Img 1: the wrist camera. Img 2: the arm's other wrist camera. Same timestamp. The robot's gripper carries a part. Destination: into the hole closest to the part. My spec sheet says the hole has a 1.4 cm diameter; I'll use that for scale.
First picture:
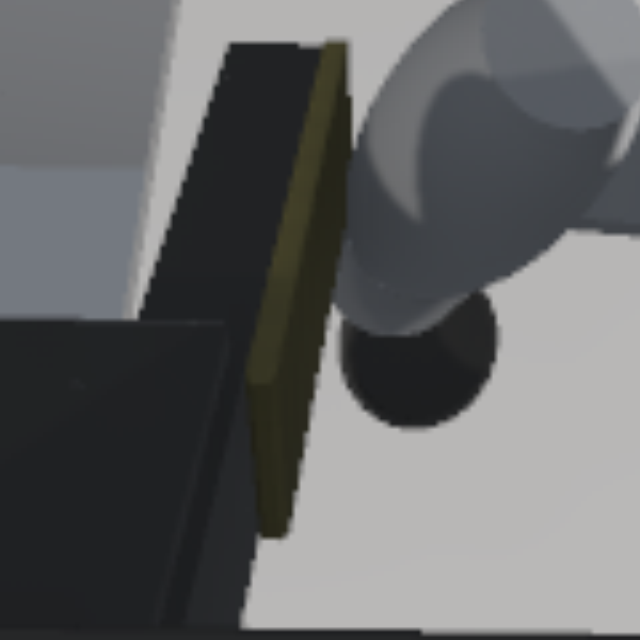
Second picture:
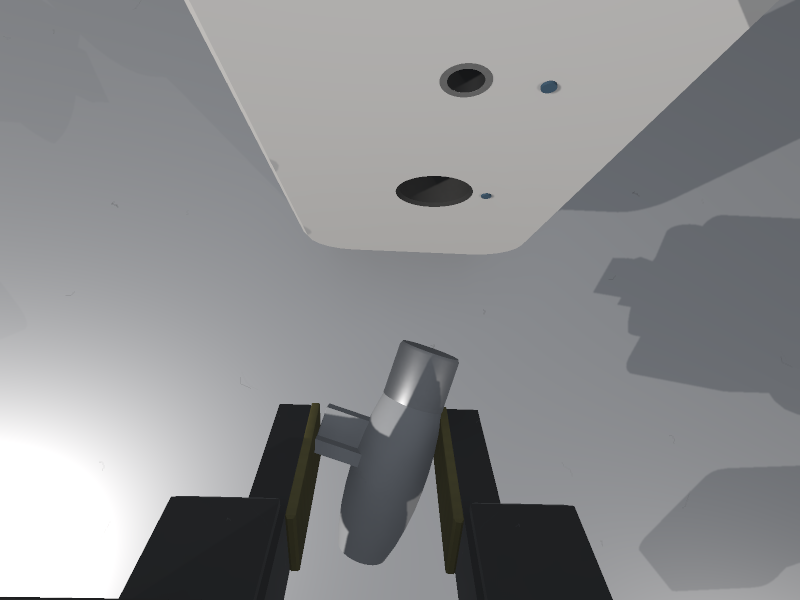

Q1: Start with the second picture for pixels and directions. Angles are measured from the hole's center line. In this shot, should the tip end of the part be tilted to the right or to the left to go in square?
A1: It should be tilted to the left.

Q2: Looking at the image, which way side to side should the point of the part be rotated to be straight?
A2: Left

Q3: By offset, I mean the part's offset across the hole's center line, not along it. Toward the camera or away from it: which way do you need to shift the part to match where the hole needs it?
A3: Toward

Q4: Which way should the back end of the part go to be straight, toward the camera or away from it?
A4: Toward the camera, by 9°.

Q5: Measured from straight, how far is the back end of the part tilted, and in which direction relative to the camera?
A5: 9°, away from the camera
